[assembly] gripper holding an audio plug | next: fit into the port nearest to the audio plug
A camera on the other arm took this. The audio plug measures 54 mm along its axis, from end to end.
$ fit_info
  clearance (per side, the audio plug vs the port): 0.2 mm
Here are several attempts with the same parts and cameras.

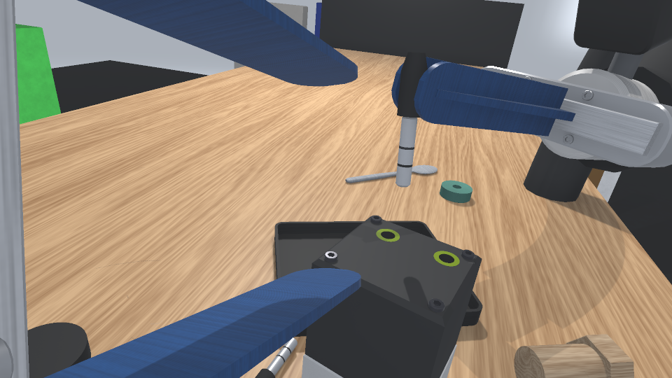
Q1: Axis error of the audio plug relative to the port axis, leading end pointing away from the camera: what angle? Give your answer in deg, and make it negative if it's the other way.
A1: -7

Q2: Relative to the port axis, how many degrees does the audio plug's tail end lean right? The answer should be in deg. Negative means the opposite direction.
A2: -4

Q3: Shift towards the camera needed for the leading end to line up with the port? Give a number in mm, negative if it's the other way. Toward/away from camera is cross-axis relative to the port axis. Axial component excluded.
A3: -0.6
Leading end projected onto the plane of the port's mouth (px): (393, 236)
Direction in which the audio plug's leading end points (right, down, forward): [-0.04, 0.95, 0.32]
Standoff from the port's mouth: 26.2 mm

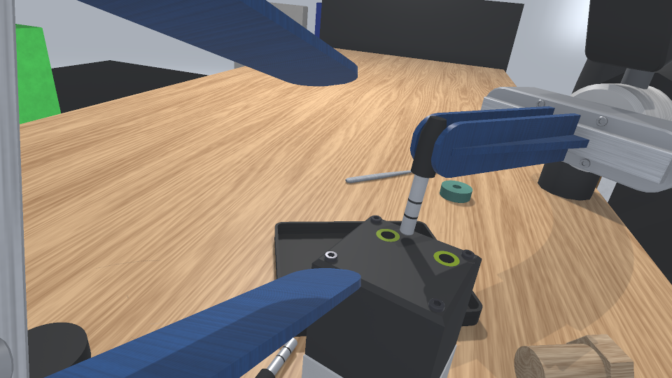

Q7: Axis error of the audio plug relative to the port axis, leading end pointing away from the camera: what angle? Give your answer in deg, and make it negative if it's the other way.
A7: -3

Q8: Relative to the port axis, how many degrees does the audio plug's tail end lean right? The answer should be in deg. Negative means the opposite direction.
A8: 4
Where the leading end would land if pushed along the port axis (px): (405, 237)
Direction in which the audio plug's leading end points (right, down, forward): [-0.17, 0.90, 0.39]
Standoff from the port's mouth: 2.2 mm

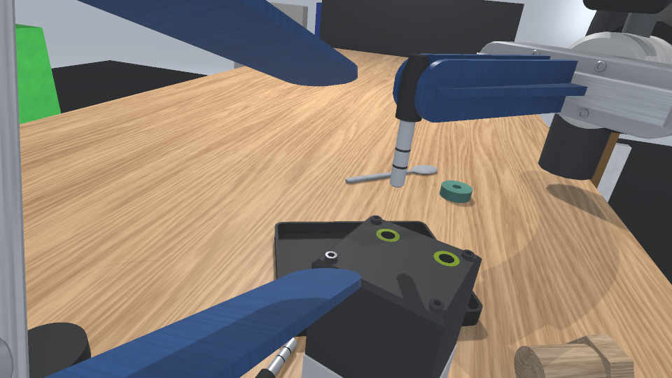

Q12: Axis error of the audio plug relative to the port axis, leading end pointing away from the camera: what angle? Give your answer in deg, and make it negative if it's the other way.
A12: 0

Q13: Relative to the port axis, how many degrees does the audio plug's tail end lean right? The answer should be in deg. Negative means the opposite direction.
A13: 0

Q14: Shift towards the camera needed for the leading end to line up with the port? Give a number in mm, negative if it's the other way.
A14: 0.0
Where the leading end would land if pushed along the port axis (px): (387, 235)
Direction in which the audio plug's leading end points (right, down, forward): [-0.09, 0.90, 0.43]
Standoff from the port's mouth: 25.5 mm

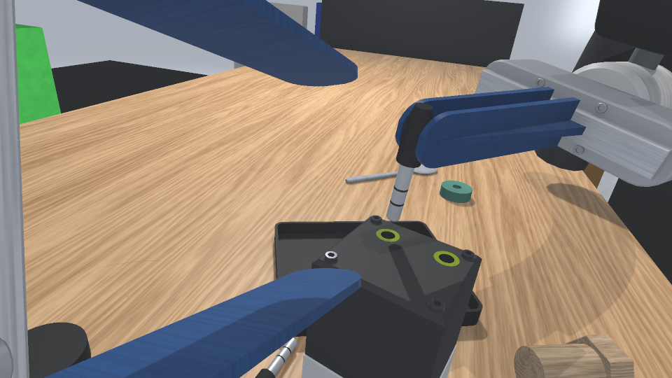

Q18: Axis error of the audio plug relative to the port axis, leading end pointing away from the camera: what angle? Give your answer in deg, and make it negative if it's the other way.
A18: 7

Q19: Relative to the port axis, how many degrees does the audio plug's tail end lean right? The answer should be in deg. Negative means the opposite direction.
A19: 5

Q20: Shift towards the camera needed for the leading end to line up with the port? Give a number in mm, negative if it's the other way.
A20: 1.1
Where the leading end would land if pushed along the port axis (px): (389, 234)
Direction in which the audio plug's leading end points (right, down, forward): [-0.14, 0.83, 0.54]
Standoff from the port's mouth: 8.5 mm
